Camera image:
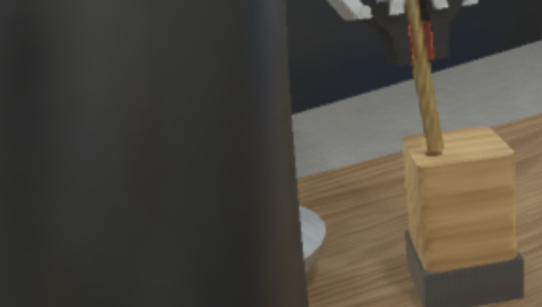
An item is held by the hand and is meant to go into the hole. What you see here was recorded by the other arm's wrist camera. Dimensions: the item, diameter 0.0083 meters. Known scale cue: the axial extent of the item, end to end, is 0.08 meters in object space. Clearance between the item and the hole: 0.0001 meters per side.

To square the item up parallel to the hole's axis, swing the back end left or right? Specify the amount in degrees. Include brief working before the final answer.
Tip at [435, 148]
50 mm back along its center line: [417, 47]
If it were straight, that would be at [428, 44]
The difference has a component of 11.4 px left
At about 2.2 px/mm, that's 11.4 / 2.2 = 5.2 mm
Its back end leans asin(5.2 / 50) = 6° that way, so its tip points right
Answer: Right, 6 degrees
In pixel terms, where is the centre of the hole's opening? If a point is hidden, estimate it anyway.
[433, 153]
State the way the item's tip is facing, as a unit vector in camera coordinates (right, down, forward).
[0.18, 0.95, 0.25]
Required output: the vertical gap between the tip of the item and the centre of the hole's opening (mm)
3.2 mm
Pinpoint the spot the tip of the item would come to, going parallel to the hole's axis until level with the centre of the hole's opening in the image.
[436, 154]
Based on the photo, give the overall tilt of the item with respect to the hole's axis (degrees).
7 degrees
